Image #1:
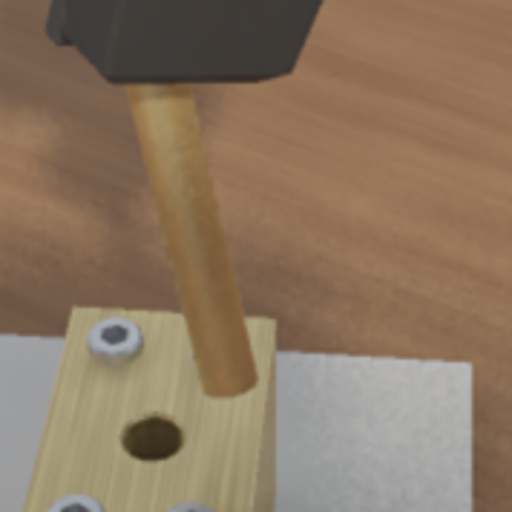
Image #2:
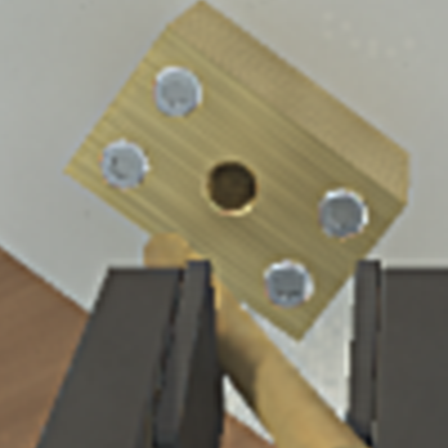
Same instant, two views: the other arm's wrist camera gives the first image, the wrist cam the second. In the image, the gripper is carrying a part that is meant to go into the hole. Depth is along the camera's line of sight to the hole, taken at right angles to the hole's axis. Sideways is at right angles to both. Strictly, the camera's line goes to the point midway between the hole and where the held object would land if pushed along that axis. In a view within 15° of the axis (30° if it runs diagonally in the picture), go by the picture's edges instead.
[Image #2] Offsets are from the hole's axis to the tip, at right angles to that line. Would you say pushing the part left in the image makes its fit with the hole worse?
Yes
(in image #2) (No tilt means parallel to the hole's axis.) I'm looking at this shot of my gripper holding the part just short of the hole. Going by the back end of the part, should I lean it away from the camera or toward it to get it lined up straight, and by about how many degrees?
Away from the camera, 11°
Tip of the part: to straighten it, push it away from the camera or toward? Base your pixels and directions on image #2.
Toward
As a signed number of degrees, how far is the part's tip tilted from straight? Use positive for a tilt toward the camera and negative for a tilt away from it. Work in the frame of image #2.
-11°
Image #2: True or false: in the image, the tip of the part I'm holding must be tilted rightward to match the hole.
True
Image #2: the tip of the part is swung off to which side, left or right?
left
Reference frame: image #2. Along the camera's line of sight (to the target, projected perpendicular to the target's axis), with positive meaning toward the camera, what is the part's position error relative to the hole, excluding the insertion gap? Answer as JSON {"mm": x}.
{"mm": -8}
